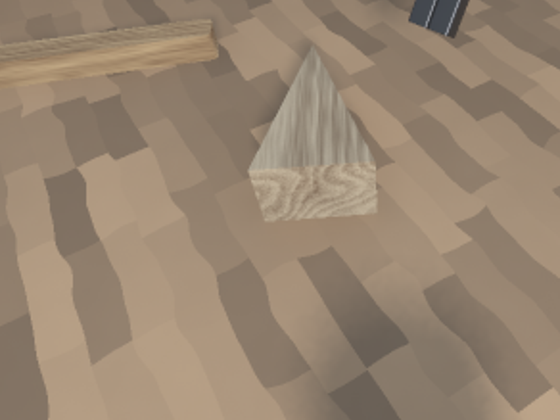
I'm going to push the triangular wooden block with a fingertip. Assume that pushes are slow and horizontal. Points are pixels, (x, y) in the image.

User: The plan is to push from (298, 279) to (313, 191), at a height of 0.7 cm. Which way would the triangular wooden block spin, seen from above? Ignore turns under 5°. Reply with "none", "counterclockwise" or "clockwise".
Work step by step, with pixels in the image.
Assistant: In the image, it goes mostly up.
The center of mass is at (316, 146). Projected to the push's height, it's at (319, 161).
The push's line passes through the center of mass.
Pushing up, through the center of mass, slides it with almost no turn.
Answer: none
